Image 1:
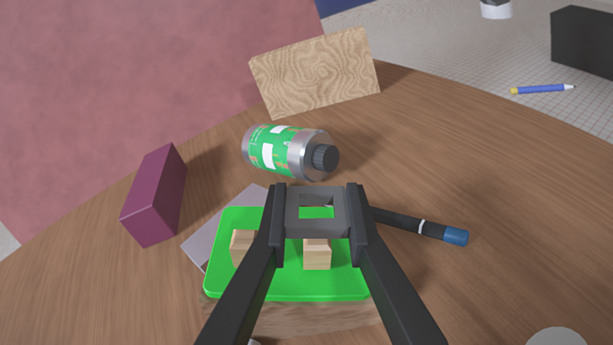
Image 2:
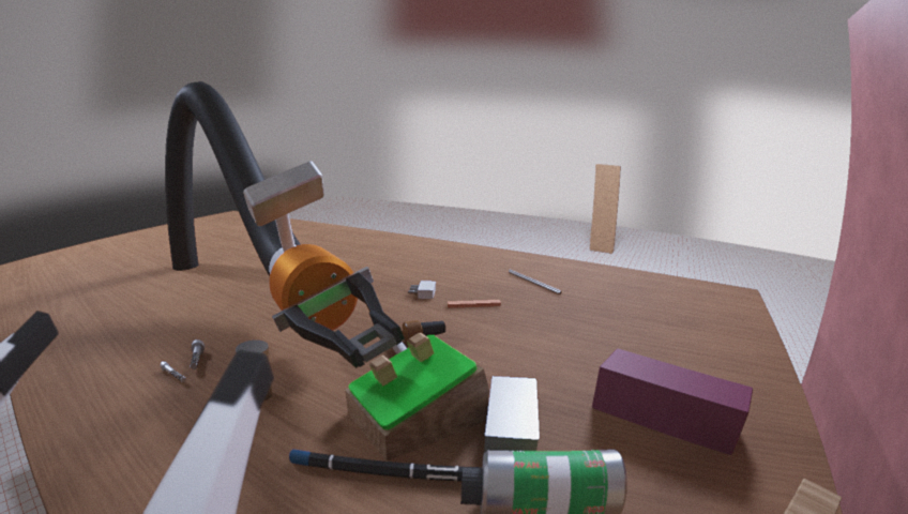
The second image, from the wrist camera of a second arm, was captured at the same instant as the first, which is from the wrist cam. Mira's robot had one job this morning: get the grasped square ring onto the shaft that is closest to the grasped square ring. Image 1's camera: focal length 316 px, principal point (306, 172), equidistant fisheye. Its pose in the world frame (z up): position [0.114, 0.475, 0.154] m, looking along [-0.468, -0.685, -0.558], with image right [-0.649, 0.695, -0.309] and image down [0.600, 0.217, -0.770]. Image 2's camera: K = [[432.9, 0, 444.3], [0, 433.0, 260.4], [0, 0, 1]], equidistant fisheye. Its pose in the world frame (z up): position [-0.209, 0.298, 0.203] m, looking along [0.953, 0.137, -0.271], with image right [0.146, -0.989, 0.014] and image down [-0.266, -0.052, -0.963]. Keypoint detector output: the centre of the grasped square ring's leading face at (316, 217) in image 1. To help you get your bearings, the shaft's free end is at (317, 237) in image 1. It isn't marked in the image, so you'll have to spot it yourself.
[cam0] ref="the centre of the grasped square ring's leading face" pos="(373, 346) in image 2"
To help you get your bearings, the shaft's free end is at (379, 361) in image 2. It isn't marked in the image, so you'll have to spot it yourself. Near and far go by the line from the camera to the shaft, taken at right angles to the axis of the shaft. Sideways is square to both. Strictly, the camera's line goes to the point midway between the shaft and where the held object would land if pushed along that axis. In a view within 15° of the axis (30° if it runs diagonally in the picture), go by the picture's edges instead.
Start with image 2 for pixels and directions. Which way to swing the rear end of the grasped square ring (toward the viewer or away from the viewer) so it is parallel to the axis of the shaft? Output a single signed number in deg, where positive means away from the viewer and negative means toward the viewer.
0
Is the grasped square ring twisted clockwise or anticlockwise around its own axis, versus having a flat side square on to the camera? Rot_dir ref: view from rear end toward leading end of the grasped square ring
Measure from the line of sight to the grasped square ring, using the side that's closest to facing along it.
anticlockwise
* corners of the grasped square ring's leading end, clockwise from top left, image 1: (287, 197), (343, 197), (349, 239), (284, 239)
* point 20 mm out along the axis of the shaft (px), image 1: (318, 206)
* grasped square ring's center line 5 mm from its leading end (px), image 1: (316, 208)
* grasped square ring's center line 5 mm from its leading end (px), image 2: (371, 340)
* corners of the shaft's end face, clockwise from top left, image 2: (371, 361), (381, 355), (387, 360), (376, 367)
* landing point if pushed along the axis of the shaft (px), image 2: (379, 360)
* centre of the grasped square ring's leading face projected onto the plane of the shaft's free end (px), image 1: (315, 238)
